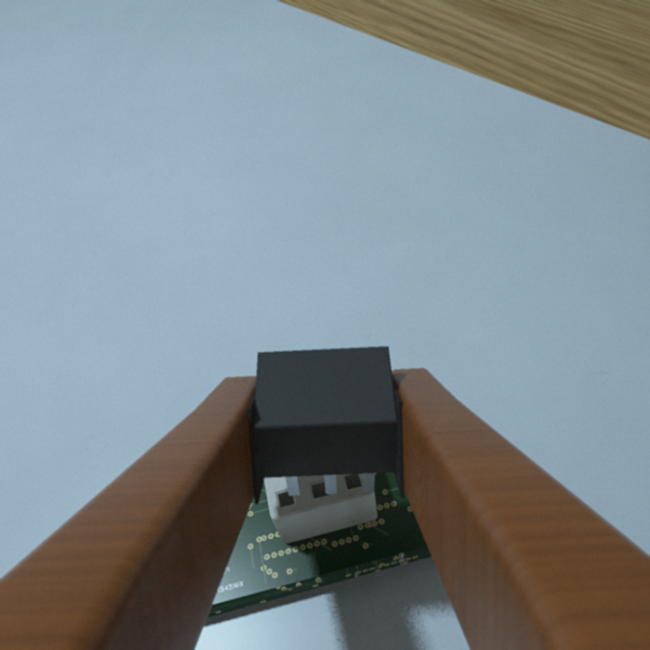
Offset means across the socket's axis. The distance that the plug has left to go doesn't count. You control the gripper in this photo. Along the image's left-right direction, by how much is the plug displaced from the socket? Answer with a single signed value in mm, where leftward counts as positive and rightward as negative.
-3 mm

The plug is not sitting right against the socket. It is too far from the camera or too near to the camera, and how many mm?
Too near to the camera, by 4 mm.

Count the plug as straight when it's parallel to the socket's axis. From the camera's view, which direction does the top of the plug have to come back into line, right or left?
Left

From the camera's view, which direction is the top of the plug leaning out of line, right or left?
Right

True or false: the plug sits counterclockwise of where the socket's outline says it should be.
False.
